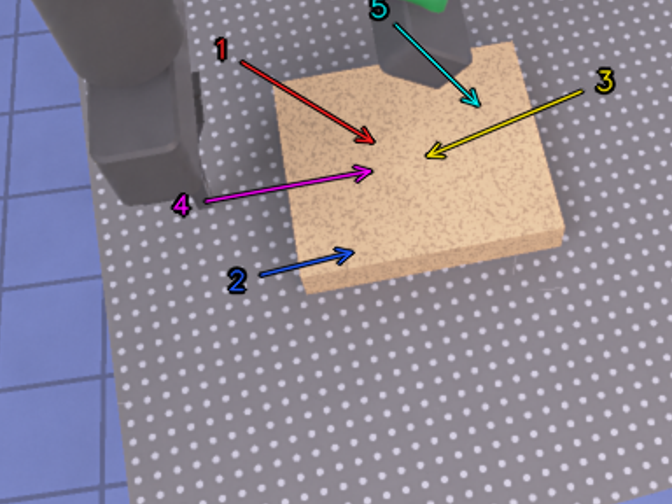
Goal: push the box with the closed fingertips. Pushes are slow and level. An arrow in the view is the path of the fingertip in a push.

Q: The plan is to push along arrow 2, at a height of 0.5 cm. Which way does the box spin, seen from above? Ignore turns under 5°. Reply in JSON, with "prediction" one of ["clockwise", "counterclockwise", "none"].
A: {"prediction": "counterclockwise"}
